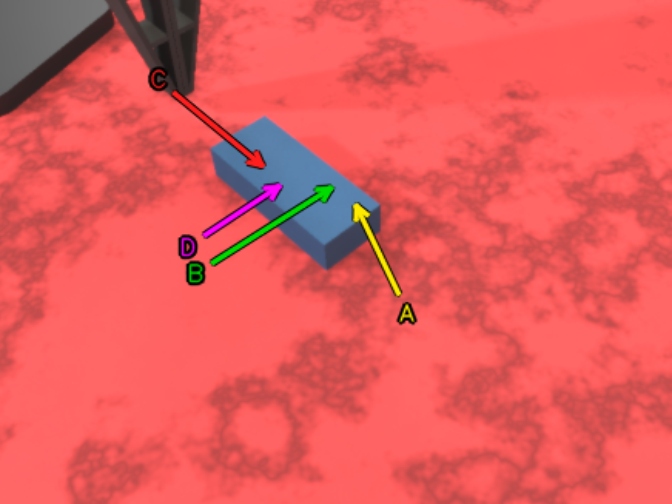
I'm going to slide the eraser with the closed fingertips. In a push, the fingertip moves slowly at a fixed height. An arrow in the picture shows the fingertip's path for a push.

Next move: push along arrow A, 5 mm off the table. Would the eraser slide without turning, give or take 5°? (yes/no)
no

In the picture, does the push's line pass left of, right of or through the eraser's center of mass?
Right of it

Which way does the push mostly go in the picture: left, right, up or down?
up

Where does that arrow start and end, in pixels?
From [398, 293] to [356, 206]
